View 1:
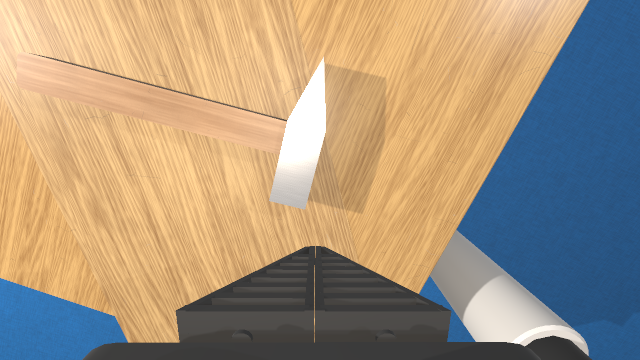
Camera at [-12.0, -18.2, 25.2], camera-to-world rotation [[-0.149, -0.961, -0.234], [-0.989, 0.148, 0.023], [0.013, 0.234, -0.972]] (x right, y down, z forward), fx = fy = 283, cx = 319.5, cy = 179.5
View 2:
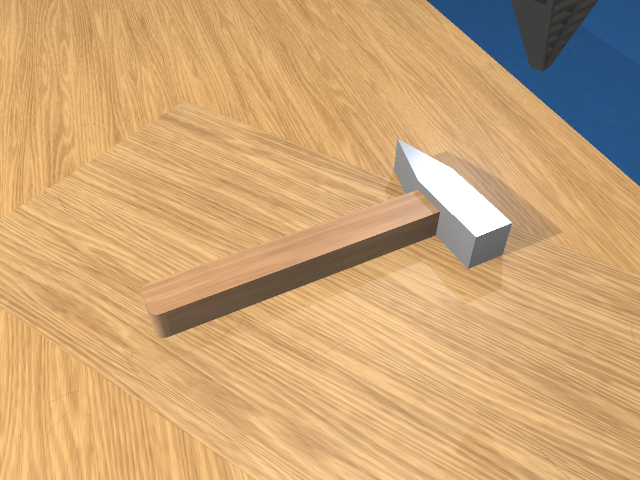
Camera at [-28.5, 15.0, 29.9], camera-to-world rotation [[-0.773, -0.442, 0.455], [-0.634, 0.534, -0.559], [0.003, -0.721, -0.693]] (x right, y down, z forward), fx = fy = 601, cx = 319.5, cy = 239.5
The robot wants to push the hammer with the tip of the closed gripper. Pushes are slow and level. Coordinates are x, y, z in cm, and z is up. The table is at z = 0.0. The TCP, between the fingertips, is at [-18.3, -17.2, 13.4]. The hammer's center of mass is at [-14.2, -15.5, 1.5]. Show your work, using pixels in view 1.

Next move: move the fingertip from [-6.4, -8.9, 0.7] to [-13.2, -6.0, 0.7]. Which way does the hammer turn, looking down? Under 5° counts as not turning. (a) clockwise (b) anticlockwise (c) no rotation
Center of mass: [287, 143]
Path: [191, 57] to [178, 147]
Looking along the push, its line passes 9.1 cm right of the center of mass.
Pushing on the right turns it counterclockwise.
Answer: b
